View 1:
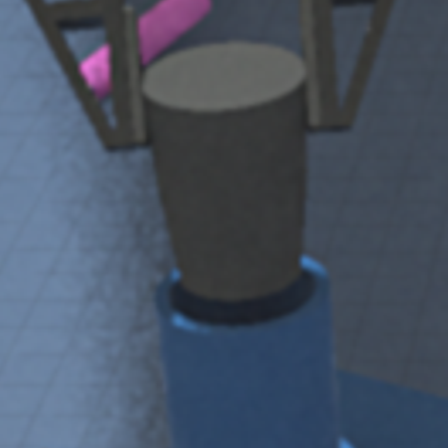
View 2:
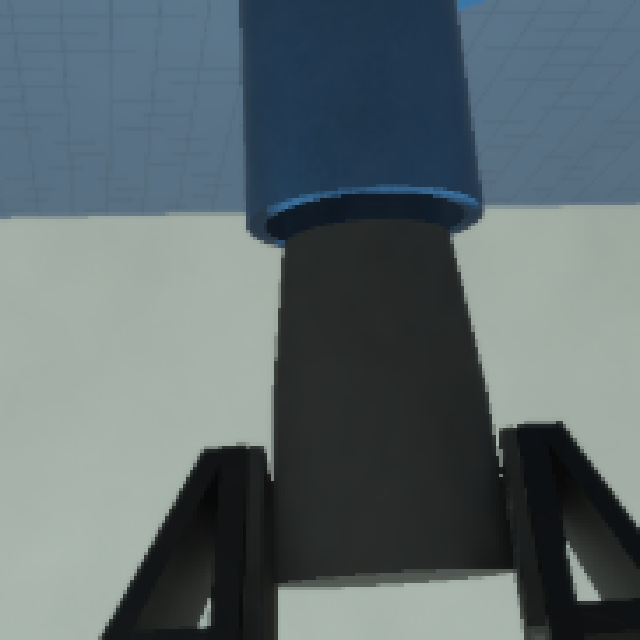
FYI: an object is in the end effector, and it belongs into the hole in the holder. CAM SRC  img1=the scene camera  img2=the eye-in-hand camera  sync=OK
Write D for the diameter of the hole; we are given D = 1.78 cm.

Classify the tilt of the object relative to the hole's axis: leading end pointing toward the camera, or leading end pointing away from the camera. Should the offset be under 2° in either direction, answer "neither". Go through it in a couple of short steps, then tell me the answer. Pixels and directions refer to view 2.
If it were straight, the object would be seen about 76° from end-on
It's seen about 76° from end-on
Its back end leans 76 - 76 = 0°
=> neither
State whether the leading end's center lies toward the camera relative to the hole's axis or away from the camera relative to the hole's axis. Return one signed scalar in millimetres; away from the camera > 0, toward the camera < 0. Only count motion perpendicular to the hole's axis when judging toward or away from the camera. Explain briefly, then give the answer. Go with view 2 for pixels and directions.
View 2: leading end at [366, 242], hole at [365, 221]
View 1: leading end at [240, 270], hole at [241, 290]
Let g be the gap along the axis, d the offset away from view 2's camera, and s the offset to the right in view 2
s ≈ 0.0 mm
In view 2 it looks 1.7 mm out along the axis: 0.97 g + 0.25 d = 1.7
In view 1 it looks 2.3 mm out along the axis: 0.89 g - 0.46 d - 0.02 s = 2.3
Solving: g = 2.0 mm, d = -1.1 mm
=> -1.1
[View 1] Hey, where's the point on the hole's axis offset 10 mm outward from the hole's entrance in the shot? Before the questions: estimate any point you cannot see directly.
[235, 212]
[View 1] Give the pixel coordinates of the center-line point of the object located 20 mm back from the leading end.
[226, 110]
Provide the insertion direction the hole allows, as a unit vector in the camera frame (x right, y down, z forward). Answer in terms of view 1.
[0.08, 0.79, 0.61]
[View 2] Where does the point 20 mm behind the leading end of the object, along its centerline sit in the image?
[389, 514]
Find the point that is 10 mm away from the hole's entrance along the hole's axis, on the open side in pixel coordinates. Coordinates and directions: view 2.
[375, 346]
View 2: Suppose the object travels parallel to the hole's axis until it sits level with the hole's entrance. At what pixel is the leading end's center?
[364, 218]
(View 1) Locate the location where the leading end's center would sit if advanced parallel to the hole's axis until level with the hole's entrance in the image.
[241, 285]
